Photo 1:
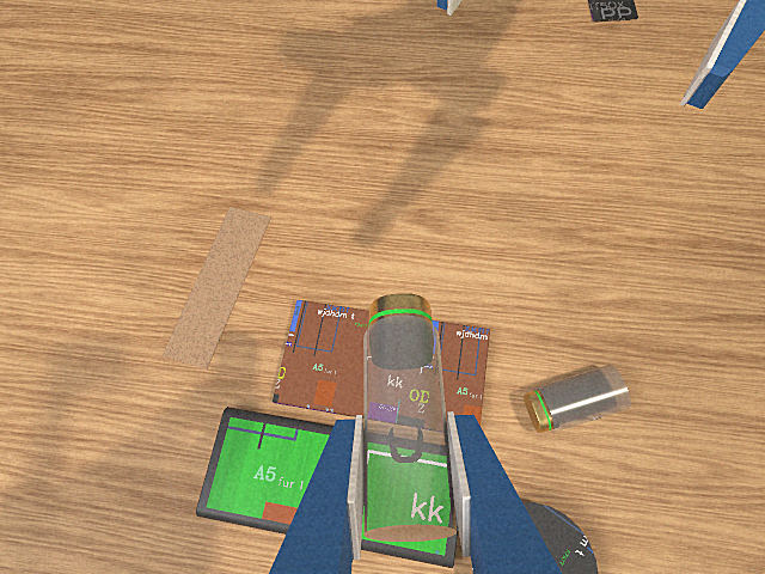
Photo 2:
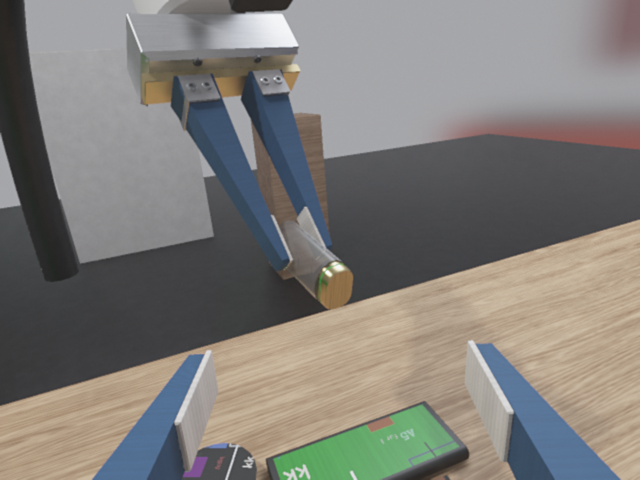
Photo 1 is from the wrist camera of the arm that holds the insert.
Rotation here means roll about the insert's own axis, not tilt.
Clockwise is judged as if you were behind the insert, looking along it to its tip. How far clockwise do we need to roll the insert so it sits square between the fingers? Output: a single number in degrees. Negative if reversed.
0.0
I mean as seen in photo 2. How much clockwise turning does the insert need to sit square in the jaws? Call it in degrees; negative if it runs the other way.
0.0
